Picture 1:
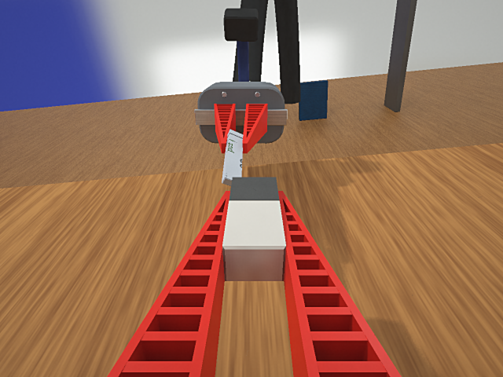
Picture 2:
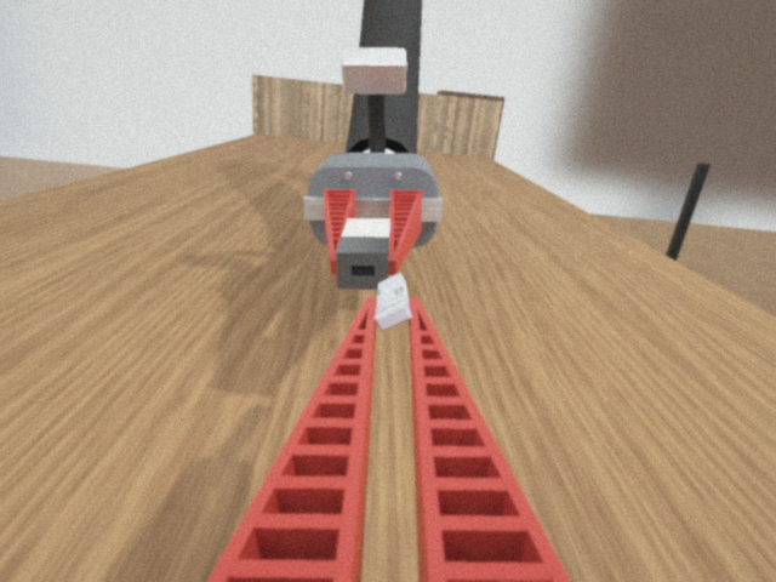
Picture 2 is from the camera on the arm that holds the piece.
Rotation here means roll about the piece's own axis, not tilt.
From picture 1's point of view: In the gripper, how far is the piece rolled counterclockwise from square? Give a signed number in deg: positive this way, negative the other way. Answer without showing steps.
-26
